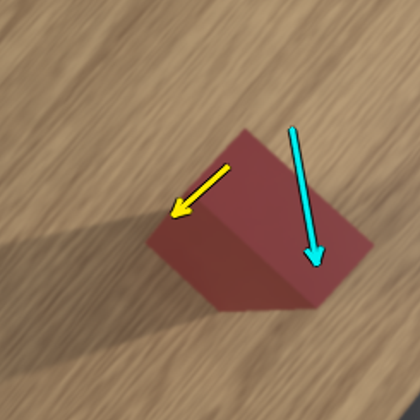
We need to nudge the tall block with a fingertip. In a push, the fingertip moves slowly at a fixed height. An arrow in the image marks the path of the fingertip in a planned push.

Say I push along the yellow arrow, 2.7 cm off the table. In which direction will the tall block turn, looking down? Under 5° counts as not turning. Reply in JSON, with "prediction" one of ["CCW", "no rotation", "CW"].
{"prediction": "CCW"}
